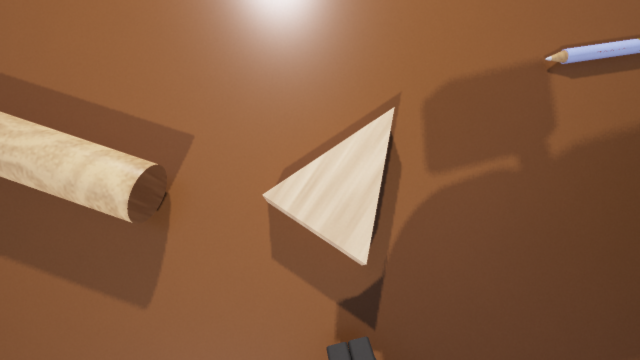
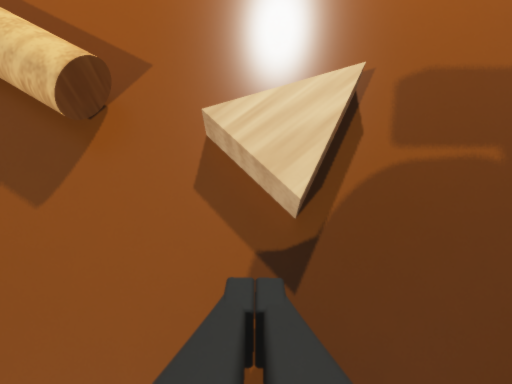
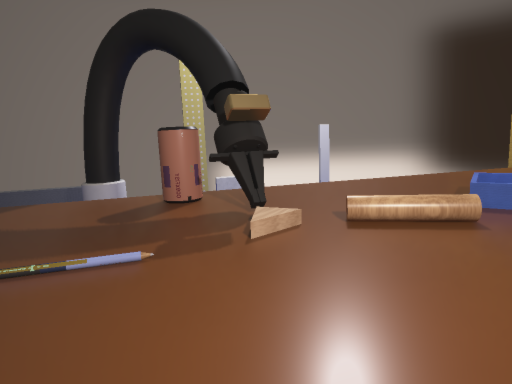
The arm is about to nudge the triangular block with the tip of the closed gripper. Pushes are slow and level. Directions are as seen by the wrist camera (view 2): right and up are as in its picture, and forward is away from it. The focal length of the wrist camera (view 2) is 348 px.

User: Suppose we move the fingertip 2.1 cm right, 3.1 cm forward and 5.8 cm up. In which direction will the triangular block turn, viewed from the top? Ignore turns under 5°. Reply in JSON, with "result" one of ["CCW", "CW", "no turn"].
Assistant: {"result": "CCW"}
